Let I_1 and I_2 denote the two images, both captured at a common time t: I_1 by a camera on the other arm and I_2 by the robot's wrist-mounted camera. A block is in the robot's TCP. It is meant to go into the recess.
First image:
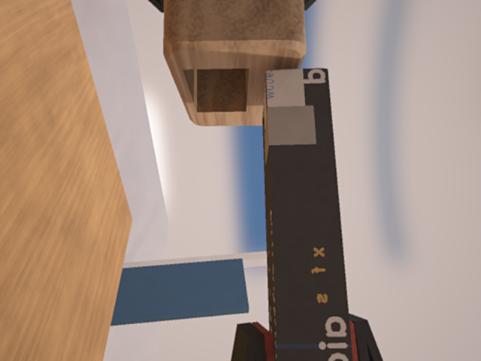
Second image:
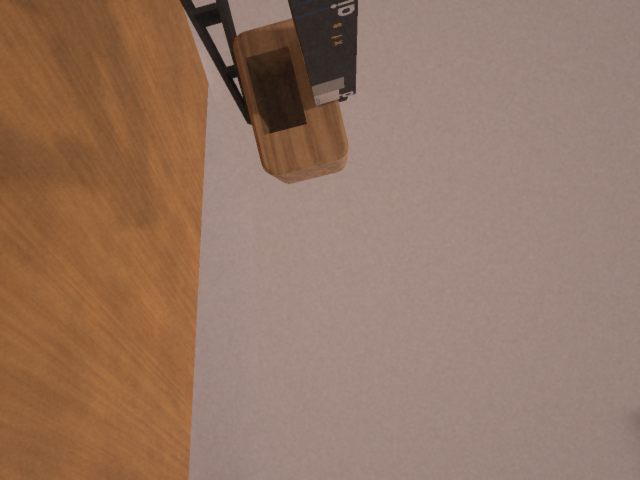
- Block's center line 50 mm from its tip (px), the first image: x=299, y=272
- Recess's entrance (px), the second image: x=276, y=90
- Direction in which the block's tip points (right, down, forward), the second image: [0.08, 0.02, 1.00]
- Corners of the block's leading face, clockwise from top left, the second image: x=299, y=36, x=333, y=25, x=352, y=93, x=318, y=103

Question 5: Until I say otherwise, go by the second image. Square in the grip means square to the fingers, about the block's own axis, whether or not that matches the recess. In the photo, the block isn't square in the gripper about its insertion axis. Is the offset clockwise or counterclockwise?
Counterclockwise

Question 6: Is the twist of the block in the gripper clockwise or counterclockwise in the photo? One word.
counterclockwise

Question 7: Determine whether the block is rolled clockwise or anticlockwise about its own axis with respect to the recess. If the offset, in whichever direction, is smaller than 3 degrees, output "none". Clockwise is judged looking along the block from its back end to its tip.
none

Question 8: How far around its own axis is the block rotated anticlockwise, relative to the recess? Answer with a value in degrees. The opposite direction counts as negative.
2
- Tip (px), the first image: x=290, y=94
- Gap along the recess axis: 2.5 mm

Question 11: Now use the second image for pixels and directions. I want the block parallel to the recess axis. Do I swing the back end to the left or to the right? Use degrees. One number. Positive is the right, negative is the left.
0
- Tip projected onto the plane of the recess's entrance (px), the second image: x=326, y=66
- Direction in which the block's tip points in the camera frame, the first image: [-0.01, -0.97, 0.24]

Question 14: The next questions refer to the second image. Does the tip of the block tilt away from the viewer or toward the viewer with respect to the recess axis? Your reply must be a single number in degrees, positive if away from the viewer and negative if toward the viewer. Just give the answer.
-4
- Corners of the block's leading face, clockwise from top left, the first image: x=269, y=69, x=323, y=67, x=306, y=114, x=264, y=115
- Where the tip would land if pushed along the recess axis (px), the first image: x=289, y=86

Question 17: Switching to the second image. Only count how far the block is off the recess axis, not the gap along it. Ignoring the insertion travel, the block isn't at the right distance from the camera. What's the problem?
It's too far from the camera.

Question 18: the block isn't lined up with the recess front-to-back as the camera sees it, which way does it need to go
forward, toward the camera
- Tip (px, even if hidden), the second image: x=325, y=64
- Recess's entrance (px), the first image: x=219, y=93
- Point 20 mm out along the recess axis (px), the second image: x=267, y=74

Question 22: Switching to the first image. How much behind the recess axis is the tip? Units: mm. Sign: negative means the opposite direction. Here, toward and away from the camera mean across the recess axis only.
-2.7

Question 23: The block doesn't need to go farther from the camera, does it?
Yes, it does.
